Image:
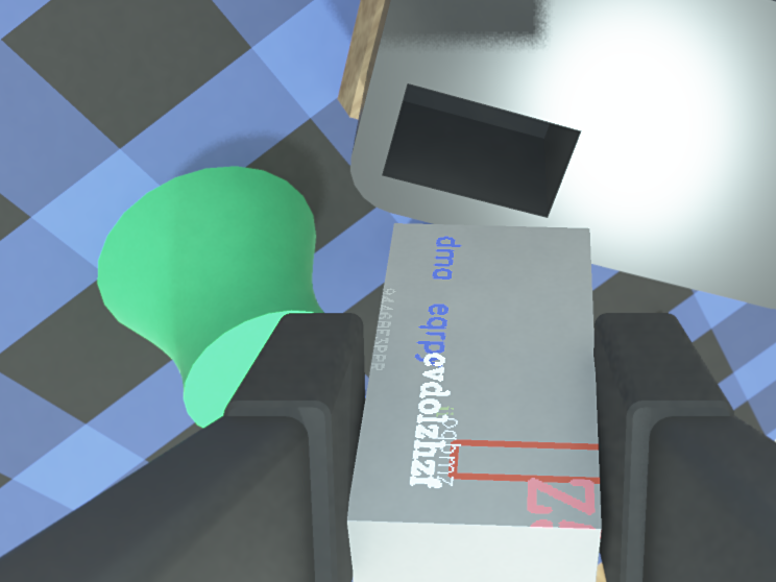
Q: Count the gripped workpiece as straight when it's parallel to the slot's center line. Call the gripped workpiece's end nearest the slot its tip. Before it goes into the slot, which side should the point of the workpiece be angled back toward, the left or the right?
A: It should be angled back toward the left.
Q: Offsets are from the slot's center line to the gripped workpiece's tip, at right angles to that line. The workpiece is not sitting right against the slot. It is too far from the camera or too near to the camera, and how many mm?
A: Too near to the camera, by 4.5 mm.
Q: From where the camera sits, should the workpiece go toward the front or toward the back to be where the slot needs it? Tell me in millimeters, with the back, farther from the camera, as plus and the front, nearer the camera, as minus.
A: +4.5 mm
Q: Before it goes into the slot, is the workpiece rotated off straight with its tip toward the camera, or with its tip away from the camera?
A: It's rotated with its tip toward the camera.
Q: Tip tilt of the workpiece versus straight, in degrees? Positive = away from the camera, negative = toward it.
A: -2°
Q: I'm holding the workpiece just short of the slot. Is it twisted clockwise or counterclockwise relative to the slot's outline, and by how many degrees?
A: Counterclockwise, 16 degrees.
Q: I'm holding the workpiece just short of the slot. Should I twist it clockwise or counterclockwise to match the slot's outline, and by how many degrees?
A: Clockwise, 16 degrees.
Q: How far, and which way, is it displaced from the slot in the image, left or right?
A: 2.1 mm right
